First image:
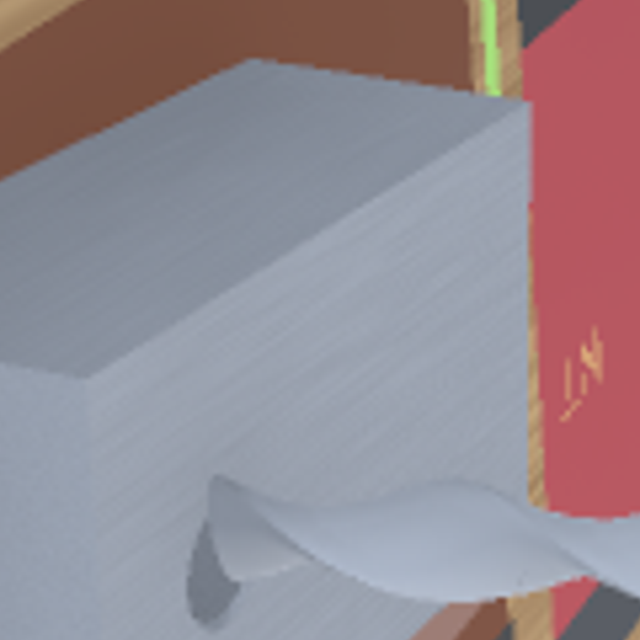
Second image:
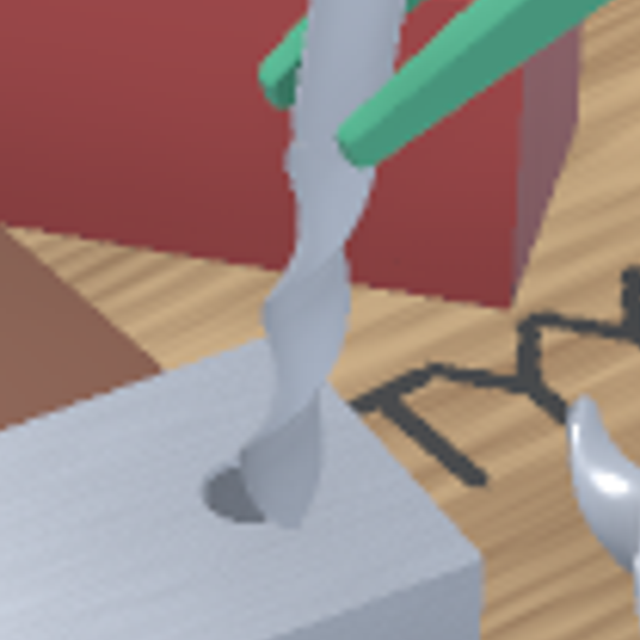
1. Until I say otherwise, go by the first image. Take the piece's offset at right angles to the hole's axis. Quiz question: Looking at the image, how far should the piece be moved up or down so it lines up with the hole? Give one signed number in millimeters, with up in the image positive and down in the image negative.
-2.8 mm
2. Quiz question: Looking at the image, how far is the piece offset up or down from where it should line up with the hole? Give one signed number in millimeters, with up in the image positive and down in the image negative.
+2.8 mm
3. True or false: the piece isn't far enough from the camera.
True
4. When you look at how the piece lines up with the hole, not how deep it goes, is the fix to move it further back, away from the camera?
Yes
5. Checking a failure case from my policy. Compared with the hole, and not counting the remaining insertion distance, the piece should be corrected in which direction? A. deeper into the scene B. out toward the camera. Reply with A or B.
A
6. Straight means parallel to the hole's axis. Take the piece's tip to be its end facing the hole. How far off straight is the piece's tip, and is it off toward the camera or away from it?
6°, away from the camera
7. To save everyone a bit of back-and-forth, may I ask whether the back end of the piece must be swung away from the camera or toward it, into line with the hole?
Away
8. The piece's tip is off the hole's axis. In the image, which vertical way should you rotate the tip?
Up
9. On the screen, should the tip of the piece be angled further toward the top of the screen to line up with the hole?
Yes
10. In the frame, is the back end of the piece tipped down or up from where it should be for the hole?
up
